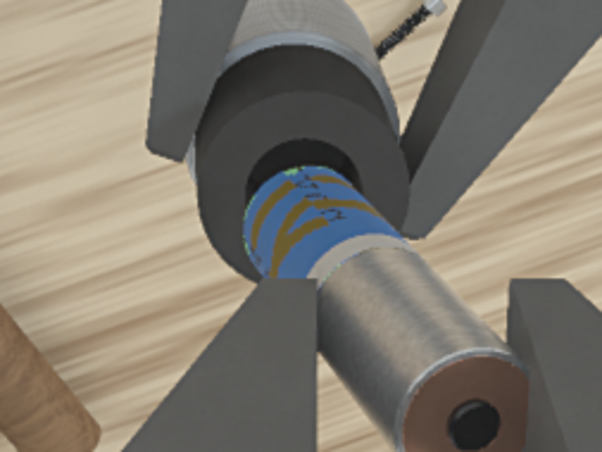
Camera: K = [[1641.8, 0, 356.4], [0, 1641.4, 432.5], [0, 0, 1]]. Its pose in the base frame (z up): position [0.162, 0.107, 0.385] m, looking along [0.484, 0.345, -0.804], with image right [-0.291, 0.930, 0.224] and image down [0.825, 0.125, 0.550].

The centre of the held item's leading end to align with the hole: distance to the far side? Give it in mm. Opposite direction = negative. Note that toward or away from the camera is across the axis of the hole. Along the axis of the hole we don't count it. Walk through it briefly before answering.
Tip at (302, 224), hole at (304, 195)
Gap along the axis ≈ 19.0 mm
Pushed straight in, it lands at (291, 168)
Its miss has a component of 29.4 px to the near side
Scale that way ≈ 7.6 px/mm
Offset = 29.4 / 7.6 = 3.9 mm
Answer: +3.9

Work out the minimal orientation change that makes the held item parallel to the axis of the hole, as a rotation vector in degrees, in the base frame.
[13, 4, 1]

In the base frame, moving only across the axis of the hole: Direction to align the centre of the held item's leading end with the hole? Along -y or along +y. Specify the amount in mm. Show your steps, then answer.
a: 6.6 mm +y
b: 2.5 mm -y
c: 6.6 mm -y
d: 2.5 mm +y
Move right ≈ 0.9 mm, along [-0.45, 0.89, 0.11]
Move to the far side ≈ 3.9 mm, along [0.89, 0.43, 0.11]
y: 0.9 × 0.89 + 3.9 × 0.43 = 2.5 mm
Answer: d

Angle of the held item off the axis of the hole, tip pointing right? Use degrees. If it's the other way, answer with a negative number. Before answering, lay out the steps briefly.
Tip at (302, 224)
50 mm back along its center line: (470, 422)
If it were straight, that would be at (343, 435)
The difference has a component of 128.0 px right
At about 11.33 px/mm, that's 128.0 / 11.33 = 11.3 mm
Its back end leans asin(11.3 / 50) = 13° that way, so its tip points left
Answer: -13

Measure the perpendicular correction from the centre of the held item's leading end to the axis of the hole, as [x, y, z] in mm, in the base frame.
[3.1, 2.5, 0.5]

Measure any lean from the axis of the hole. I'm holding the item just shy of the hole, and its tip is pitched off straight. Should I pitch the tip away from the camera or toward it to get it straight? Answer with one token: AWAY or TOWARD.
AWAY

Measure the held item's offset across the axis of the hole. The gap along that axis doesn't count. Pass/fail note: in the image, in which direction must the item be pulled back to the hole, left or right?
Right

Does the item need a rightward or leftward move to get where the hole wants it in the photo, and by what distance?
Rightward, 0.9 mm

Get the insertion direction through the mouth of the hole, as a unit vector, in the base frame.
[0.05, 0.15, -0.99]

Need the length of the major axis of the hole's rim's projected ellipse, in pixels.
118 px

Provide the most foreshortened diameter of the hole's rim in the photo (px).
111 px

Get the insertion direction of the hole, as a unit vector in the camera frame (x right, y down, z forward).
[-0.10, -0.48, 0.87]

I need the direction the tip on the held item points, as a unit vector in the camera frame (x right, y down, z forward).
[-0.33, -0.46, 0.83]

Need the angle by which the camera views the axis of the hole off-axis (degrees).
21°
